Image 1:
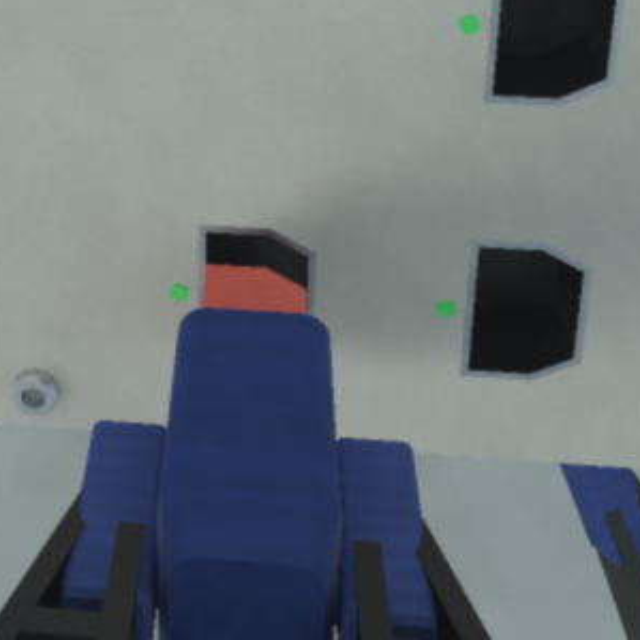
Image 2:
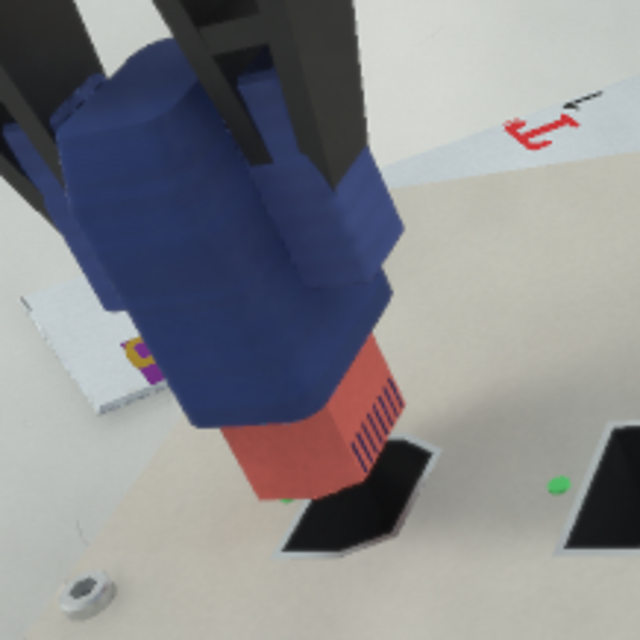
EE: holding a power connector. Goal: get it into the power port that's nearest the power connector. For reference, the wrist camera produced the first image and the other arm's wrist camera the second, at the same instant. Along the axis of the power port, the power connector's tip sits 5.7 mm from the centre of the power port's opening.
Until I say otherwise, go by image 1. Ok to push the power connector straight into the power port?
Yes. It's lined up and straight, so push it straight in.
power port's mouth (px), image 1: (255, 296)
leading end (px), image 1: (254, 327)
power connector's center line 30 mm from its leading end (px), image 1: (247, 553)
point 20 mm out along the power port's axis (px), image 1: (252, 424)
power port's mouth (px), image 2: (362, 493)
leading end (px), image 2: (339, 445)
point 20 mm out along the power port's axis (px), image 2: (276, 325)
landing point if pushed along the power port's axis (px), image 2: (362, 491)
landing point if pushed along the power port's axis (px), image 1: (254, 294)
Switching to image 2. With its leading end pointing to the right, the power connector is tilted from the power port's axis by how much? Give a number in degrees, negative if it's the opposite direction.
0
